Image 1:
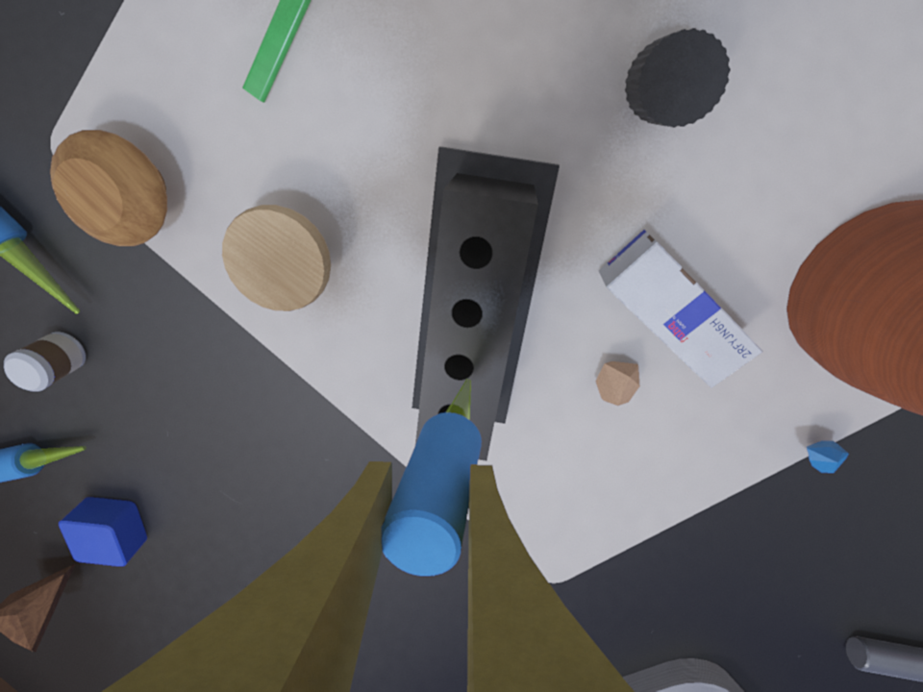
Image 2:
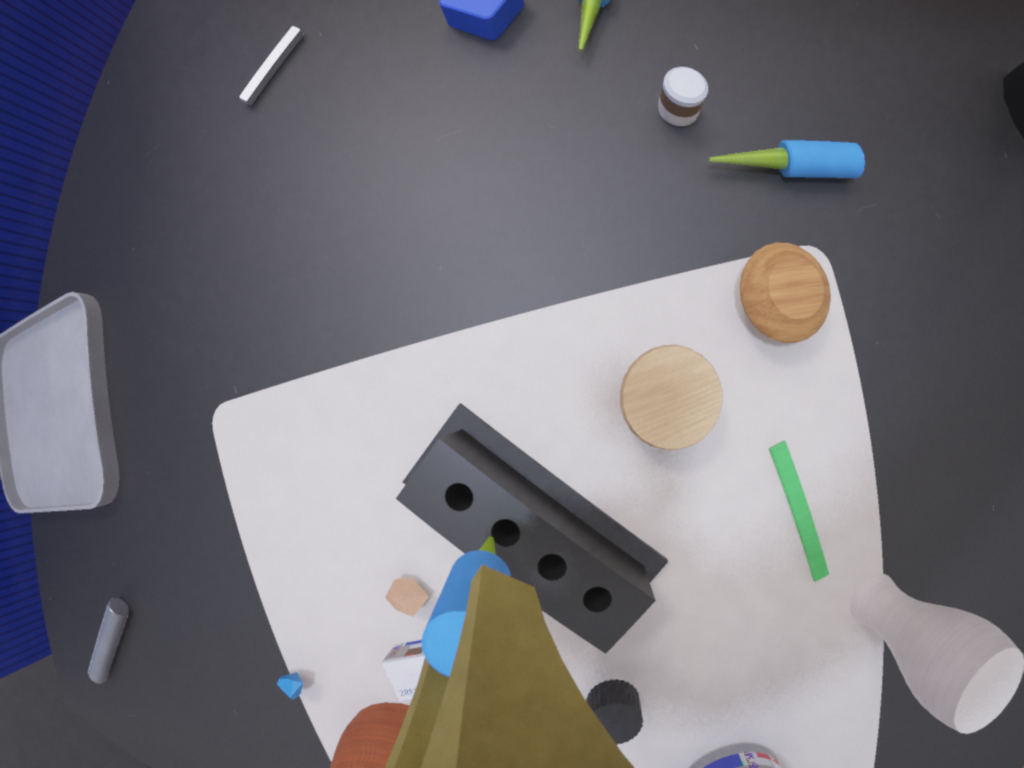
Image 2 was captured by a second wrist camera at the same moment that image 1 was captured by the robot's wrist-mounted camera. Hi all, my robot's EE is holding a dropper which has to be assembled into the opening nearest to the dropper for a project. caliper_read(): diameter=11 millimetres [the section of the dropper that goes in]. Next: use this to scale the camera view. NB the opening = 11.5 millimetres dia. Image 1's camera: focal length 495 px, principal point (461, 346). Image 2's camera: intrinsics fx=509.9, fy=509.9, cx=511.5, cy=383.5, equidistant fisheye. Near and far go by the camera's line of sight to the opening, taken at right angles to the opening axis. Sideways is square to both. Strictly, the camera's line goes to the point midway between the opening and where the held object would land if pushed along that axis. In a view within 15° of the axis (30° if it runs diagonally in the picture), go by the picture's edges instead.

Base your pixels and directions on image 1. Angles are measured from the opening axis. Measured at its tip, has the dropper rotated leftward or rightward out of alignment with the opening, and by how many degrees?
Rightward, 3°
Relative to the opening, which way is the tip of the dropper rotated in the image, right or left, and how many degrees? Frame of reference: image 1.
Right, 3 degrees
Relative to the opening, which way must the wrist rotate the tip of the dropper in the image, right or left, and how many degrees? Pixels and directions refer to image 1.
Left, 3 degrees
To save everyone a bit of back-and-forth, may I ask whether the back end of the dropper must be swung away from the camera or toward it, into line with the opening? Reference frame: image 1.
Away
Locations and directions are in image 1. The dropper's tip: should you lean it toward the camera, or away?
toward
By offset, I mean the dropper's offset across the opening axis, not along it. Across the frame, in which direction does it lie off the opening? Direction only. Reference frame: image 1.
right
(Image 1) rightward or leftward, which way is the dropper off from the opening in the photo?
rightward
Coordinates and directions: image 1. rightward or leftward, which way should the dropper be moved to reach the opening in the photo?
leftward
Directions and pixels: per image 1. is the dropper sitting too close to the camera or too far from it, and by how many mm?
too far from the camera, 3.0 mm
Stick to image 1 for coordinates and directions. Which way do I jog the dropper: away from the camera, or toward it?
toward
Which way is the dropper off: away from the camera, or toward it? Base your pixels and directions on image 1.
away
